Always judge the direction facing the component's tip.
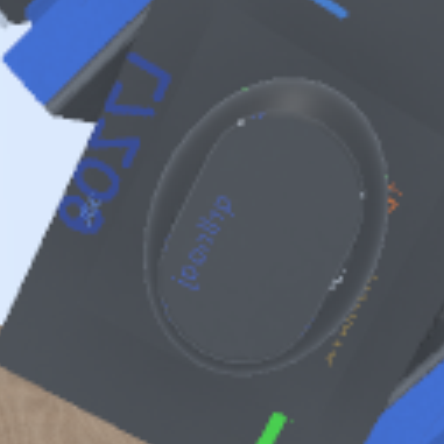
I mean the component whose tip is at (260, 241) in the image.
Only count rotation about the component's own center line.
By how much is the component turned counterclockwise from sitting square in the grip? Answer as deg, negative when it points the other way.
+20
